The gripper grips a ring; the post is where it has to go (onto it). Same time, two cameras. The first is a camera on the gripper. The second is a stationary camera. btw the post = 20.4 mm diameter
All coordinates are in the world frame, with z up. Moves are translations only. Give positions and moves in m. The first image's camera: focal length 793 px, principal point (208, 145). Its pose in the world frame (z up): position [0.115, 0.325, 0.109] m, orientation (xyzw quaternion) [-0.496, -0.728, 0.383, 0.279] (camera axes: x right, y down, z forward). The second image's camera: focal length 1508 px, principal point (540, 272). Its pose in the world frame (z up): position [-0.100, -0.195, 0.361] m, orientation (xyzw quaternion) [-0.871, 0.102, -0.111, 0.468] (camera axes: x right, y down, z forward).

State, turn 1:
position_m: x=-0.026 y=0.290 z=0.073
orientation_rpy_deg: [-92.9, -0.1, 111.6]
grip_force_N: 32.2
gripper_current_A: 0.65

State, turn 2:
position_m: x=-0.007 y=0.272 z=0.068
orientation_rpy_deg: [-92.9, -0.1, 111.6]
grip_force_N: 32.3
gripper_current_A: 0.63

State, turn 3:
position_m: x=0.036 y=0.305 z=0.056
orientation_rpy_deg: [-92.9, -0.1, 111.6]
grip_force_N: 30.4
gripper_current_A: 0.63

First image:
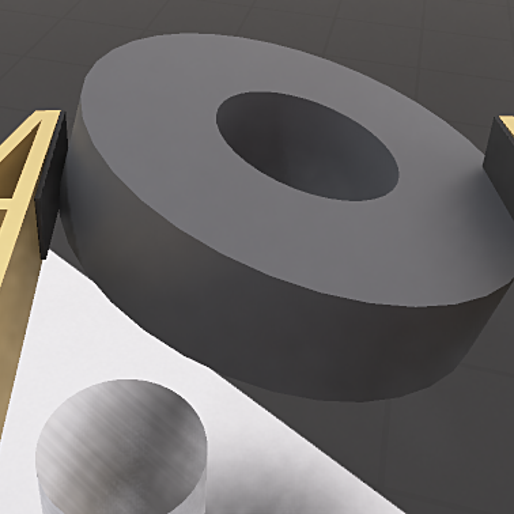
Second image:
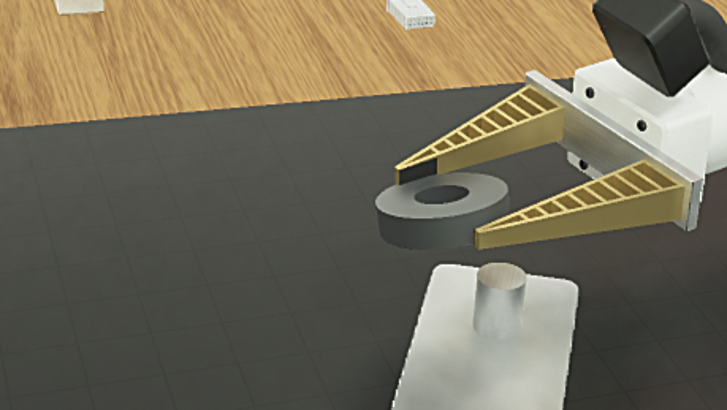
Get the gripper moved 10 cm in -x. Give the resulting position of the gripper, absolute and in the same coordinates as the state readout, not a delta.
x=-0.064 y=0.305 z=0.056
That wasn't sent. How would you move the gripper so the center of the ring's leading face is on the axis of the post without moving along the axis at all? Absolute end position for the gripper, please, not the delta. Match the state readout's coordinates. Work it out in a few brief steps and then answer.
Now at x=0.036 y=0.305 z=0.056
Move by x=0.022 y=-0.010 z=0.000
x: 0.036 + 0.022 = 0.058
y: 0.305 - 0.010 = 0.295
z: 0.056 + 0.000 = 0.056
=> x=0.058 y=0.295 z=0.056
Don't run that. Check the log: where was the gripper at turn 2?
x=-0.007 y=0.272 z=0.068
